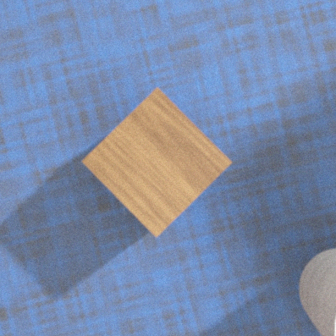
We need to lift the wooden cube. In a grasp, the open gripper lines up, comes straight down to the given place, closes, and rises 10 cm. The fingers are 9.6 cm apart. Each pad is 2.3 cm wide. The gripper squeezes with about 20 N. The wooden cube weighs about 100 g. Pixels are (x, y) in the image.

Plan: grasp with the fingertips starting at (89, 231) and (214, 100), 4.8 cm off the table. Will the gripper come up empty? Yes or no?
No
